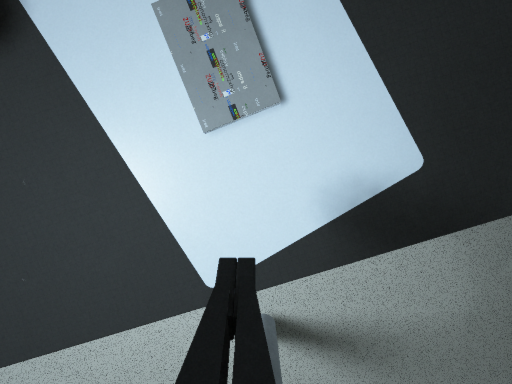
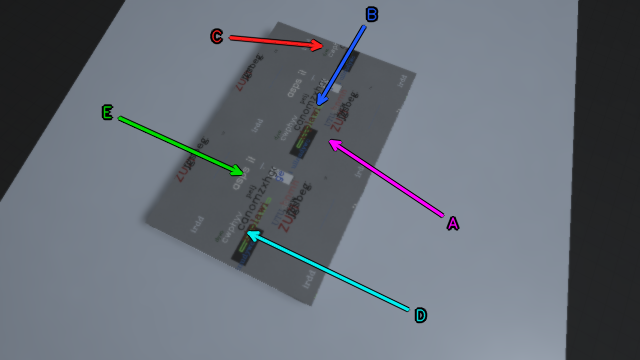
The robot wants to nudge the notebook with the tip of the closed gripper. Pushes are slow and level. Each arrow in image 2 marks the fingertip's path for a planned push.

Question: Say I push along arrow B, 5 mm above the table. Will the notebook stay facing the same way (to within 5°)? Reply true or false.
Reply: true

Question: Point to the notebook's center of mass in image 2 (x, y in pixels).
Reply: (292, 147)
